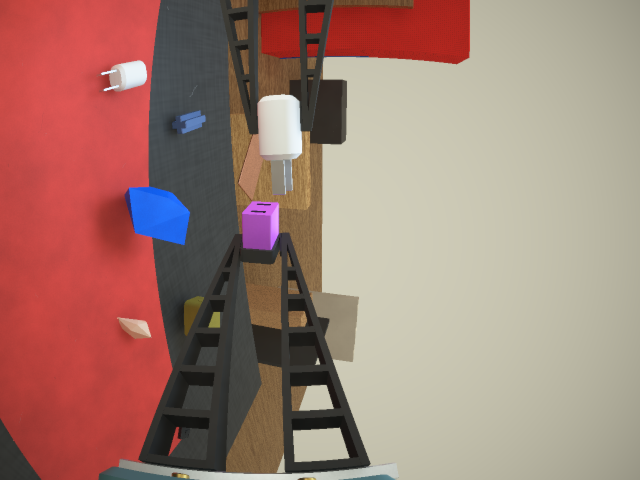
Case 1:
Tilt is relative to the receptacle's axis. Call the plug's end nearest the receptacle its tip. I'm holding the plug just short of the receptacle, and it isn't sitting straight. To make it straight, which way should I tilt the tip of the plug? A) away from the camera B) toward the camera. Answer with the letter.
A

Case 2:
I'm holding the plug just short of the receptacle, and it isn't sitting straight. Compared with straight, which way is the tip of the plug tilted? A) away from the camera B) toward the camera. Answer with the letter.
B

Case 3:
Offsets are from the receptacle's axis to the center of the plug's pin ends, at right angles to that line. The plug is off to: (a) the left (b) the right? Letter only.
b

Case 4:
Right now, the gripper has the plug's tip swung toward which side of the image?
Right

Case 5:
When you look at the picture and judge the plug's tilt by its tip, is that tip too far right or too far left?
The tip is too far right.

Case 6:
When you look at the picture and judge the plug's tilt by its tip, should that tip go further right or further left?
The tip should go further left.
